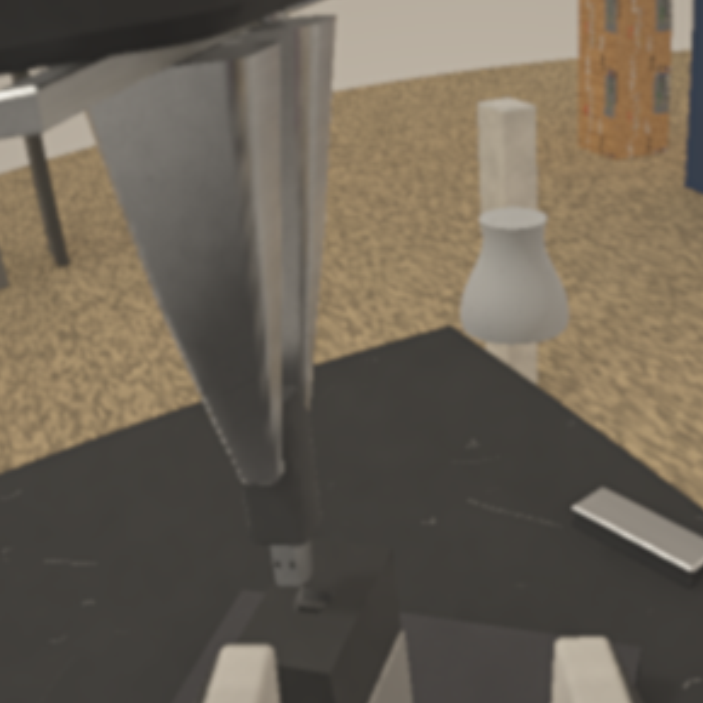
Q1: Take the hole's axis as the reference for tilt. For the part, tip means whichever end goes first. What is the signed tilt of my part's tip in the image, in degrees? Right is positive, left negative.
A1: -2.3°

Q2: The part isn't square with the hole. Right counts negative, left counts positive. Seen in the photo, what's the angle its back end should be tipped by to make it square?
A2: 2.3°

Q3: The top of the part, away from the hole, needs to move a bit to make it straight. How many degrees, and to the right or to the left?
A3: 2.3° to the left

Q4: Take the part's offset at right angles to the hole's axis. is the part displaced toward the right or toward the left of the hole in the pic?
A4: toward the left

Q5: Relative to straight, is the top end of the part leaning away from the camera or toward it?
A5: It leans 8.1 degrees away from the camera.

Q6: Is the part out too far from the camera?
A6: Yes

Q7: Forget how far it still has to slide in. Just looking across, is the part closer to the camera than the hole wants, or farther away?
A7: farther away
